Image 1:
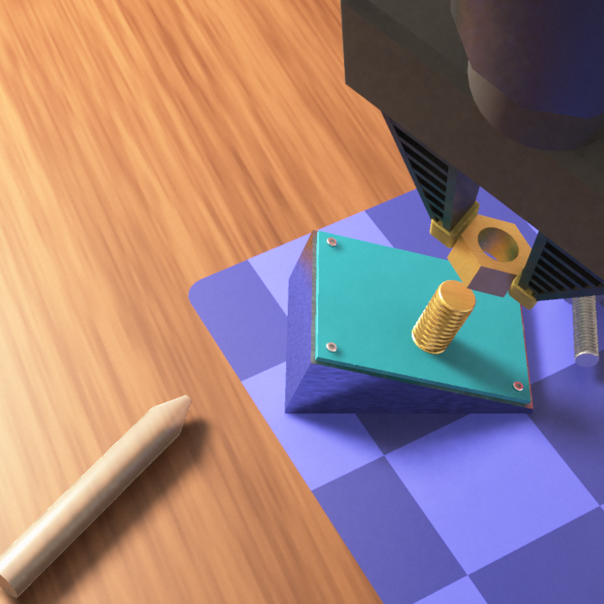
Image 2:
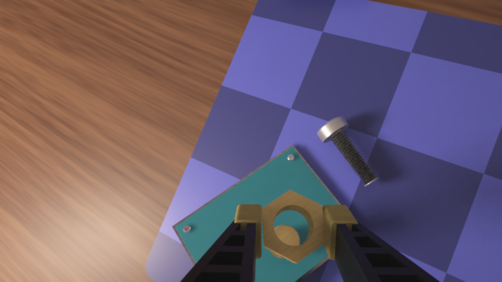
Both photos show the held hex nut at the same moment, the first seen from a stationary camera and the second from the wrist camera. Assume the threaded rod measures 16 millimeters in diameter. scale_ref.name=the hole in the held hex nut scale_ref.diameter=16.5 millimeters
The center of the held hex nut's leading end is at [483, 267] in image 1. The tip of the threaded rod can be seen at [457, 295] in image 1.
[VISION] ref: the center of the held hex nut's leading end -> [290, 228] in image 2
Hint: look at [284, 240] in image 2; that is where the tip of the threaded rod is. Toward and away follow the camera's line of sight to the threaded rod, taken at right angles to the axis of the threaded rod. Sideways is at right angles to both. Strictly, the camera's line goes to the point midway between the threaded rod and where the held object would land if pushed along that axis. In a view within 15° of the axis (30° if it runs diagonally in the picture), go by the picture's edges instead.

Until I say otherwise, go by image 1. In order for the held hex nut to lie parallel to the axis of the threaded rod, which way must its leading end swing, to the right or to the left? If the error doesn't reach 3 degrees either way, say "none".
none
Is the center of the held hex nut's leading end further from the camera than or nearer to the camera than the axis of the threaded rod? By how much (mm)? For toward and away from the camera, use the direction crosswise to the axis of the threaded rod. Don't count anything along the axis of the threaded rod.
further, 3.9 mm
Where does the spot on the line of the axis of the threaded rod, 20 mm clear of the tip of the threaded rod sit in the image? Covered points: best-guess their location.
[479, 262]
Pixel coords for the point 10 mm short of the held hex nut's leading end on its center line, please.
[494, 250]
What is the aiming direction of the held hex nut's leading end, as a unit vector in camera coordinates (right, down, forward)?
[-0.31, 0.60, 0.74]
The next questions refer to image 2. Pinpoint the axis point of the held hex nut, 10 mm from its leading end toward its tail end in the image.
[292, 225]
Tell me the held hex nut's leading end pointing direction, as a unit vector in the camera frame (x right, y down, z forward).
[0.03, 0.37, 0.93]
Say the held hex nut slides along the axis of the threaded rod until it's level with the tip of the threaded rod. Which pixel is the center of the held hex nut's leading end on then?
[288, 231]
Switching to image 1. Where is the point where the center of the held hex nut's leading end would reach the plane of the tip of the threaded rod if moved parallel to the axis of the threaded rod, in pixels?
[466, 292]
